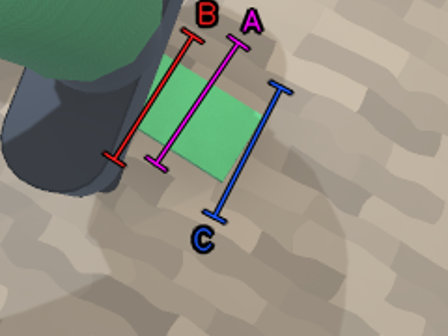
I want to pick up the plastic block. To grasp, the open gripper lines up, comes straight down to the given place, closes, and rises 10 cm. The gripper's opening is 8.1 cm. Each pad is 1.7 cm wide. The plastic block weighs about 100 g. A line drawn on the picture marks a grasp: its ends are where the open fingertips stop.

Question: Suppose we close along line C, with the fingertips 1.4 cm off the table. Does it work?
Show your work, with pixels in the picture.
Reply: Open fingertips: (214, 216) and (280, 87)
Way in: clear.
The fingers overlap it by 1.9 cm from their tips.
Width at the pads: 4.1 cm
Once gripped, the pads press on it head-on.
Weight: about 100 g
Center of mass: (181, 112), 3.9 cm horizontally from the middle of where it's gripped
The pads can hold that.
Answer: Yes
